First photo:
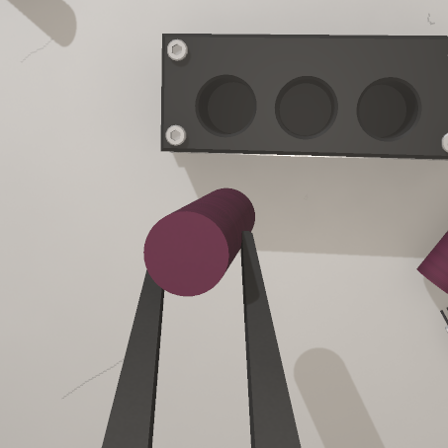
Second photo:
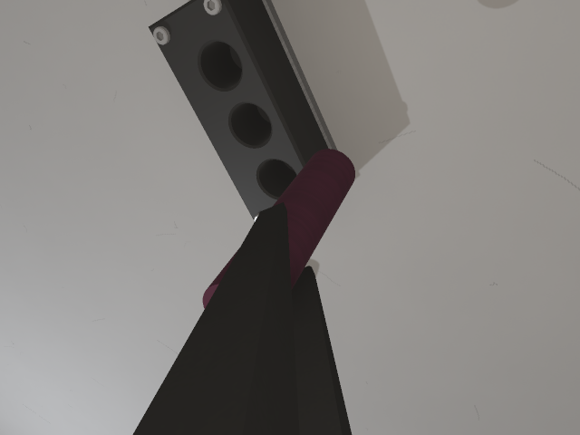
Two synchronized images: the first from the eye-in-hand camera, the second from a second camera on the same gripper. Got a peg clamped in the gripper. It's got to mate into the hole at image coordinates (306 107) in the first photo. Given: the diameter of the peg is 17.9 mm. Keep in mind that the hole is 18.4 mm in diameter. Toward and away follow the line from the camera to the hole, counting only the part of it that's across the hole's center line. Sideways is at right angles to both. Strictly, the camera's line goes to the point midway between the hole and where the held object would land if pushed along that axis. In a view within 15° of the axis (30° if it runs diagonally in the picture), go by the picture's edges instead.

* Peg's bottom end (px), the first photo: [226, 216]
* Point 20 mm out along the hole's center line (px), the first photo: [307, 106]
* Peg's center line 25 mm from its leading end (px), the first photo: [216, 226]
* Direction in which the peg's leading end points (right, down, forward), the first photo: [0.14, -0.14, 0.98]
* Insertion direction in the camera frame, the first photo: [0.13, -0.16, 0.98]
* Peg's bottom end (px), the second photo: [331, 171]
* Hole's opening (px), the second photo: [250, 125]
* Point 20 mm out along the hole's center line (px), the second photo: [227, 144]
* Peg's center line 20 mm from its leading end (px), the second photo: [313, 198]
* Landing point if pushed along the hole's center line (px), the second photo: [344, 151]
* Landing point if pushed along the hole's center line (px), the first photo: [231, 210]
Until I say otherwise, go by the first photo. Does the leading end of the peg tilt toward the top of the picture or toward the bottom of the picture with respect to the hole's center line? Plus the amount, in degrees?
1° down
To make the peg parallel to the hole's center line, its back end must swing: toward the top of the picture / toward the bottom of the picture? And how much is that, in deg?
1° down
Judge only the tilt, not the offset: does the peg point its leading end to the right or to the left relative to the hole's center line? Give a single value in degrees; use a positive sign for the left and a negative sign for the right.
-1
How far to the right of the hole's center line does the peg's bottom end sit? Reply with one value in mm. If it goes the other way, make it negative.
-23.9
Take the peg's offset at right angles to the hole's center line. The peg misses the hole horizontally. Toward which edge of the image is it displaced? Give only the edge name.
left
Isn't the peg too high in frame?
No
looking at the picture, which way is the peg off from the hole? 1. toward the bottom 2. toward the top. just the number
1
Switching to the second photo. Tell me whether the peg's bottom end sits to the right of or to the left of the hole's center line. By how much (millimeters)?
35.0 mm right
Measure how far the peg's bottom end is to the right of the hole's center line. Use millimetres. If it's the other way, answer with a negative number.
35.0
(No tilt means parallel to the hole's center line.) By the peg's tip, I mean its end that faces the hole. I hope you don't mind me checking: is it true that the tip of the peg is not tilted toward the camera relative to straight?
No
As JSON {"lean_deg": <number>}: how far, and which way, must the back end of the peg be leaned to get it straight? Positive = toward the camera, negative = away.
{"lean_deg": 2}
